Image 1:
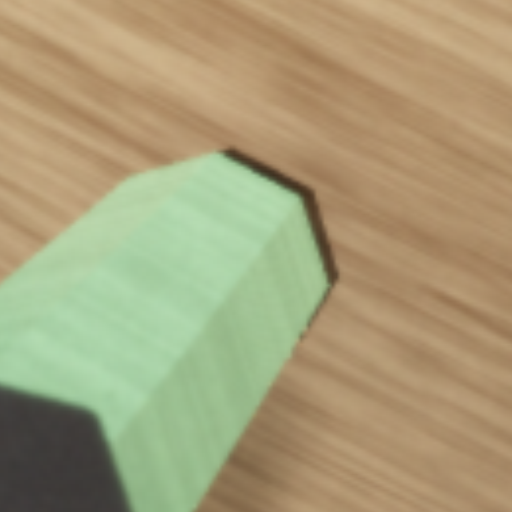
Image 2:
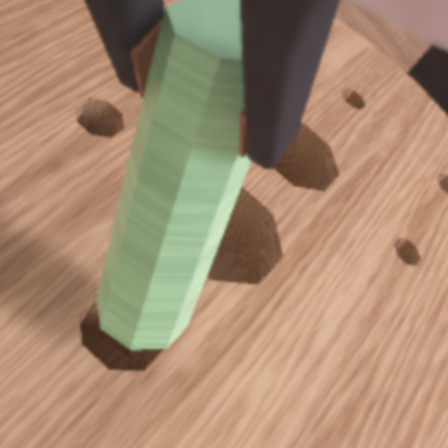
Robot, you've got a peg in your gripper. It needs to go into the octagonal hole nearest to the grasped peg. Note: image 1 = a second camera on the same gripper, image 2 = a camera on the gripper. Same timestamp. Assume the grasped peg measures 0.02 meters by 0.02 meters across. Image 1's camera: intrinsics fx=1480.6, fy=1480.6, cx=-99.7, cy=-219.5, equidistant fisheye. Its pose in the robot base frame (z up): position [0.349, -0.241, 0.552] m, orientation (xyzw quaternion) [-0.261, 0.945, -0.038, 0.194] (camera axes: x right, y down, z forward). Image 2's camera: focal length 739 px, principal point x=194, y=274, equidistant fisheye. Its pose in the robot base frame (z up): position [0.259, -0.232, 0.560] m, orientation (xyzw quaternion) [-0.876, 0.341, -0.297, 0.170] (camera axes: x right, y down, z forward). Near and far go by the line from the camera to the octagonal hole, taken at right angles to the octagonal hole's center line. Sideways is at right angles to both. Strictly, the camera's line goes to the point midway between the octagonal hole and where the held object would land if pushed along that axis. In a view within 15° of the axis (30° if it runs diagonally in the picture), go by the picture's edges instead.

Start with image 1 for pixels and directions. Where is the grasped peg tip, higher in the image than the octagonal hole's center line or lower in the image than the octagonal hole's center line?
higher

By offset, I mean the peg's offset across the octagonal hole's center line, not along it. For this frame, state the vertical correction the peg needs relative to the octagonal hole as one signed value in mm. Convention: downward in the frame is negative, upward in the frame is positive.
-1 mm

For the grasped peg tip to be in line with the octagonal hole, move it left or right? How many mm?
0 mm

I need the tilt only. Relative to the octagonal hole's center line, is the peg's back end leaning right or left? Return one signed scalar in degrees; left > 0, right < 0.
+7

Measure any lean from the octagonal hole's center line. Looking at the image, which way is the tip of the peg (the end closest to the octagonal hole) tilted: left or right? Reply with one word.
right

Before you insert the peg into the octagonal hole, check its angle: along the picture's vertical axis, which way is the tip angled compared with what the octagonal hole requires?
Up
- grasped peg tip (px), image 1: x=207, y=269
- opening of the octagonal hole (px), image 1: x=220, y=265
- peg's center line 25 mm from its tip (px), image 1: x=113, y=380
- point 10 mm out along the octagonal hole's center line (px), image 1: x=204, y=281
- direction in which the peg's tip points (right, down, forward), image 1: [0.45, -0.03, 0.89]
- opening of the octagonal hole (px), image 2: x=122, y=330
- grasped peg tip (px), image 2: x=141, y=312
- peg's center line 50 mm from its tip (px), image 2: x=193, y=142
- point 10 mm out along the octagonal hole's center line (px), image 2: x=136, y=311
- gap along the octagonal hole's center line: 11 mm
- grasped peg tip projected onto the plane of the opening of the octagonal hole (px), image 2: x=126, y=333
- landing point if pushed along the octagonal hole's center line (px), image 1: x=224, y=253
